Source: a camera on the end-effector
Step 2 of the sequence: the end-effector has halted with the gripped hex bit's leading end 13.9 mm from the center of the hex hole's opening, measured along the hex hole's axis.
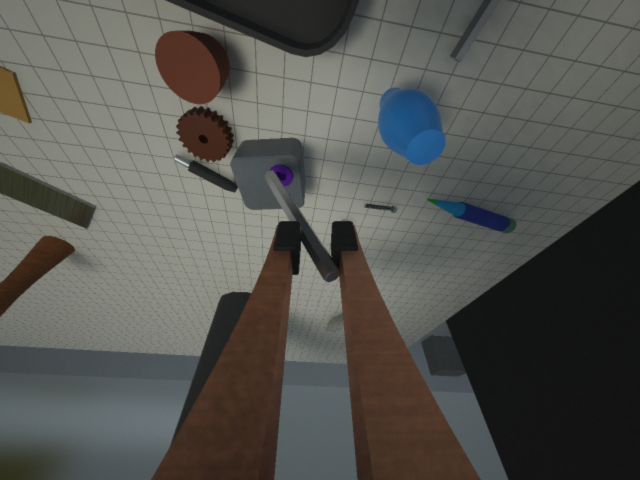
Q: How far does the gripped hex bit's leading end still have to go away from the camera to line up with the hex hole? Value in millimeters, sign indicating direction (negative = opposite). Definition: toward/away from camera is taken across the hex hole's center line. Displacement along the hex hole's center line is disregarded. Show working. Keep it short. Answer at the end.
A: Leading end at [270, 175], hex hole at [280, 176]
Gap along the axis ≈ 13.9 mm
Pushed straight in, it lands at [273, 163]
Its miss has a component of 11.0 px closer to the camera
Scale that way ≈ 1.38 px/mm
Offset = 11.0 / 1.38 = 8.0 mm
Answer: 8.0

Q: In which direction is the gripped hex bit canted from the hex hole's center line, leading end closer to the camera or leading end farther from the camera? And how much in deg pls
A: Farther, 9°

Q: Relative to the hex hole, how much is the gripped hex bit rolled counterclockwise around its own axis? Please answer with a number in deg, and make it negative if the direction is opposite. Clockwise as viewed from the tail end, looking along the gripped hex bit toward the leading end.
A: -3

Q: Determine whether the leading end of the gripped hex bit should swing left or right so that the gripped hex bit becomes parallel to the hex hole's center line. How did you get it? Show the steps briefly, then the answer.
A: Leading end at [270, 175]
50 mm back along its center line: [305, 232]
If it were straight, that would be at [251, 241]
The difference has a component of 49.8 px right
At about 2.4 px/mm, that's 49.8 / 2.4 = 20.8 mm
Its tail end leans asin(20.8 / 50) = 25° that way, so its leading end points left
Answer: Right
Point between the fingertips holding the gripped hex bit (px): [315, 234]
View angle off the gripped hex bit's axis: 33°
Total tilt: 26°
